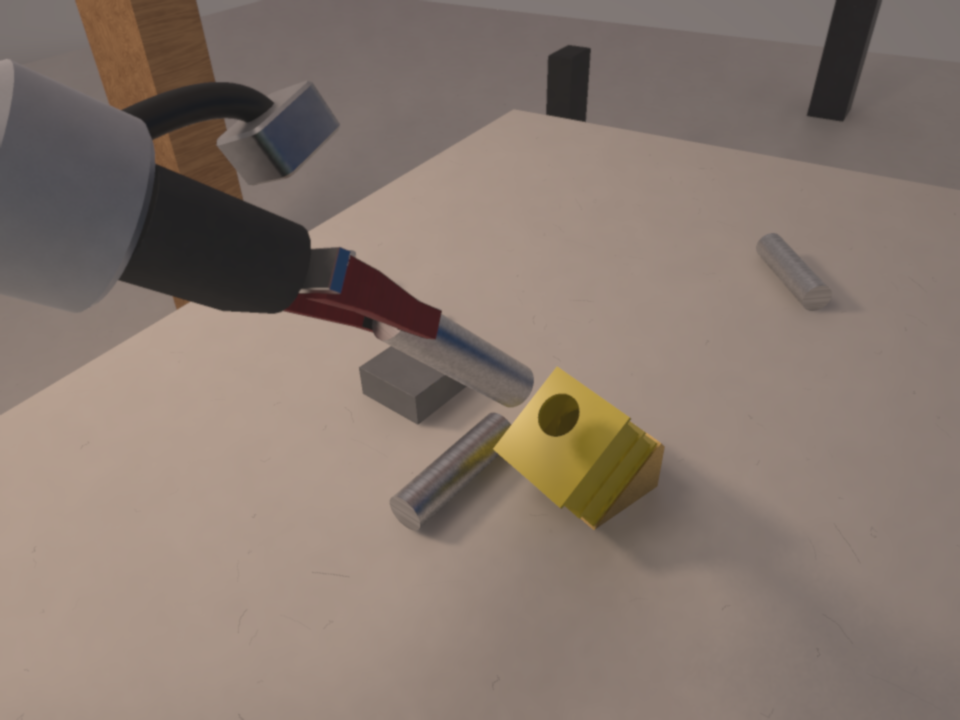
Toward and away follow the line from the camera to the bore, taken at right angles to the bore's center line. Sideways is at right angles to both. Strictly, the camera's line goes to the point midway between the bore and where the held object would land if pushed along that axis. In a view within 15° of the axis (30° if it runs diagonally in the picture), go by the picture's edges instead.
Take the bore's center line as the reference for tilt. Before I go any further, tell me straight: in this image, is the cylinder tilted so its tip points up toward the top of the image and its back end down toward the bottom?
Yes
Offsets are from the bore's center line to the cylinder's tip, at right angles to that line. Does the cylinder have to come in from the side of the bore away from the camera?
Yes
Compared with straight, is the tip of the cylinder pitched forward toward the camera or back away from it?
The tip is pitched forward toward the camera.
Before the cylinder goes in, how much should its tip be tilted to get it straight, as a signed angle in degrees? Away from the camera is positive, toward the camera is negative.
+7°
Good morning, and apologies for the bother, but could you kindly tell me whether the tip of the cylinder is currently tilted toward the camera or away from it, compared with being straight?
Toward
